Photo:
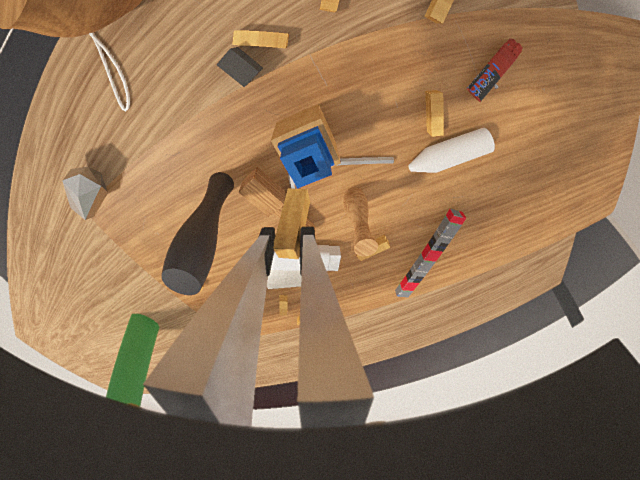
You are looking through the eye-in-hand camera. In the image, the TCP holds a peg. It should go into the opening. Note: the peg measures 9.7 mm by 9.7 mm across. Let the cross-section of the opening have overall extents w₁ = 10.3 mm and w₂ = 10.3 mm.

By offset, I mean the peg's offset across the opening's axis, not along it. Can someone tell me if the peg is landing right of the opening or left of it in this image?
It's landing left of it.

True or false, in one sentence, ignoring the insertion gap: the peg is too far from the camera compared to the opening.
True, it is too far from the camera.

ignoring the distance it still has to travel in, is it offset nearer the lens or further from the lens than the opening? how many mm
further from the lens, 7 mm

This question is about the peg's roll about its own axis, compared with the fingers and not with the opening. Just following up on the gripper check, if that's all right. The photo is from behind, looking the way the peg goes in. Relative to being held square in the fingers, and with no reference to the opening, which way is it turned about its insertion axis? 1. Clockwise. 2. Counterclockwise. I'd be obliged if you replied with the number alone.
2

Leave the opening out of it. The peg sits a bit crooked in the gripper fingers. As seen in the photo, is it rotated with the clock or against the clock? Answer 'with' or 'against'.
against

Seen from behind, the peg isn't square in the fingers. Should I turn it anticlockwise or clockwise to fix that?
clockwise

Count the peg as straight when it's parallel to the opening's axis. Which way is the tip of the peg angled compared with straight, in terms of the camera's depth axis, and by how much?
Toward the camera, 18.7°

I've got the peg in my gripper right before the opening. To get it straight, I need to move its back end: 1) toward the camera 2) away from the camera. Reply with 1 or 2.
1

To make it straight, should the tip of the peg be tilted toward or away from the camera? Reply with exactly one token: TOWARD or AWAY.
AWAY

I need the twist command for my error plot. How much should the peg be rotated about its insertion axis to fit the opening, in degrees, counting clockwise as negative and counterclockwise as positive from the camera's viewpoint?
17.1°

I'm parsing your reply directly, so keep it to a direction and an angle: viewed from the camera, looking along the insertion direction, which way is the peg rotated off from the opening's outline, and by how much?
clockwise 17.1°

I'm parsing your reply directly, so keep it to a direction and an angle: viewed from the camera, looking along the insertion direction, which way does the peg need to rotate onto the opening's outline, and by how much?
counterclockwise 17.1°

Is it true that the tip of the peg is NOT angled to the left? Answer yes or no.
yes
